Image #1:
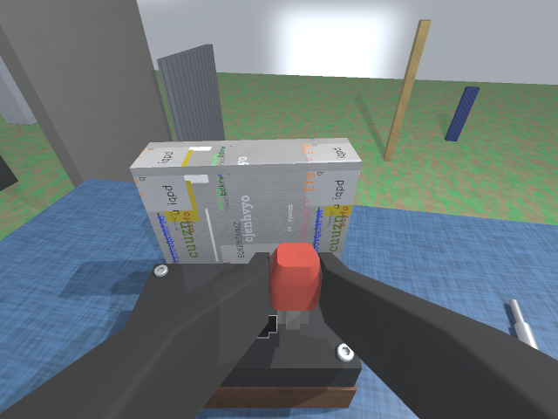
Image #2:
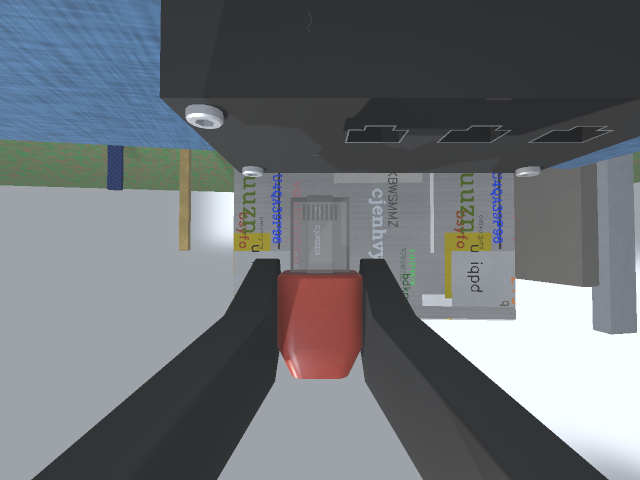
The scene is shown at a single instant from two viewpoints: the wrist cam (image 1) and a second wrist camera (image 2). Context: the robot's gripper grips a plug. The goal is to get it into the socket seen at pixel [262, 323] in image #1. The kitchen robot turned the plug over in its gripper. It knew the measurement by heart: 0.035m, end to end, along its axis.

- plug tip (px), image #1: [292, 316]
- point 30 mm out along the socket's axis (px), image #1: [258, 281]
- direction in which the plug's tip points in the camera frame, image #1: [0.00, 0.79, 0.61]
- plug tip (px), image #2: [319, 199]
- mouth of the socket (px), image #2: [375, 136]
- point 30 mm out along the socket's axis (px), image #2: [375, 269]
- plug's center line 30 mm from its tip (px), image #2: [319, 344]
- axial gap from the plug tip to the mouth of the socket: 0.0151 m
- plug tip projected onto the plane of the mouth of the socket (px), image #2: [319, 127]
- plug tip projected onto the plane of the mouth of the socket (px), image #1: [291, 335]

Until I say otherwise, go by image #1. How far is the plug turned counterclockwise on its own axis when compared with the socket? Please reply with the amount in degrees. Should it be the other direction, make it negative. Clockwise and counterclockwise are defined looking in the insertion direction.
0.1

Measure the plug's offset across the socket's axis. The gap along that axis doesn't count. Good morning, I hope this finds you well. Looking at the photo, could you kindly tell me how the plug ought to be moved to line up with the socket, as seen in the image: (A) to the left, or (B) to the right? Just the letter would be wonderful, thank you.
A

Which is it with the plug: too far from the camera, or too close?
Too close to the camera, 5.3 mm.

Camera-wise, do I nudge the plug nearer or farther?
farther

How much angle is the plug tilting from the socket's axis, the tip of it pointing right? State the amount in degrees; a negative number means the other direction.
0.0

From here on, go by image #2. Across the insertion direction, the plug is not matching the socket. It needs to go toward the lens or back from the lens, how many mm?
Back from the lens, 6.3 mm.
